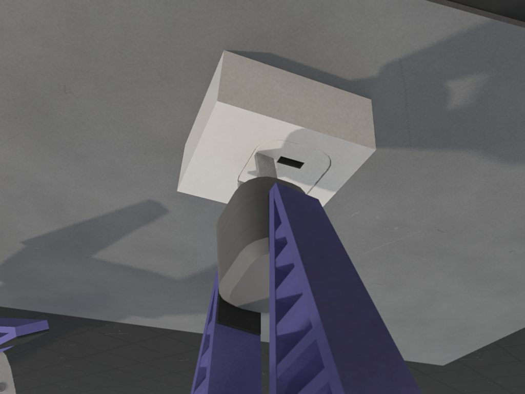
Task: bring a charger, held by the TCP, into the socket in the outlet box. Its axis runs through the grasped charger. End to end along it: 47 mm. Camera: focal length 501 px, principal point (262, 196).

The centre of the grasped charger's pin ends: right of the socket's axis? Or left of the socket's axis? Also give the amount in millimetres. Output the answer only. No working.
9.3 mm left

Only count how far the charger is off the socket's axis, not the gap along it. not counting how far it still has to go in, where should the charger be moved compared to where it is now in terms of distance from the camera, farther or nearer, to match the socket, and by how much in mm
farther, 3.4 mm

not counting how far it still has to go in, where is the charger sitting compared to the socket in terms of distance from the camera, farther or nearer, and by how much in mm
nearer, 3.4 mm

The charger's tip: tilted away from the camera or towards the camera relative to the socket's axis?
Away

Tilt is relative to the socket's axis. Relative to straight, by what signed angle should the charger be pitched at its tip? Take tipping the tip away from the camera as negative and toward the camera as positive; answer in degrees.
+14.3°

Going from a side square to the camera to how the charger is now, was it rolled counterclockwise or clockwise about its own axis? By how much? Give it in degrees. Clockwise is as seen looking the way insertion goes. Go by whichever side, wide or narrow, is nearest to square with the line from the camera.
32.6° clockwise

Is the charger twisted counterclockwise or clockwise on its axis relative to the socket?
Clockwise

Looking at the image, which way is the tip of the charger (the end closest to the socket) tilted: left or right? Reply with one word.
left

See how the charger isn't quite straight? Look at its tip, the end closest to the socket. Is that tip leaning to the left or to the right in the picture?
Left

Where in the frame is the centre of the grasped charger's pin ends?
(255, 170)

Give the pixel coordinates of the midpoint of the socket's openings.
(282, 173)

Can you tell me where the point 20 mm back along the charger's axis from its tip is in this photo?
(260, 212)

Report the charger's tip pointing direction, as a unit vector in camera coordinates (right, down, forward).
[-0.10, -0.67, 0.74]

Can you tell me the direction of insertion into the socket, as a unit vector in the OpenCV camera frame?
[0.05, -0.83, 0.56]

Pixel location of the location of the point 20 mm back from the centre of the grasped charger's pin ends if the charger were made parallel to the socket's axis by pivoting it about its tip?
(251, 222)

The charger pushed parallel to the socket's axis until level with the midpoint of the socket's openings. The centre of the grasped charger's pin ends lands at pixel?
(255, 165)
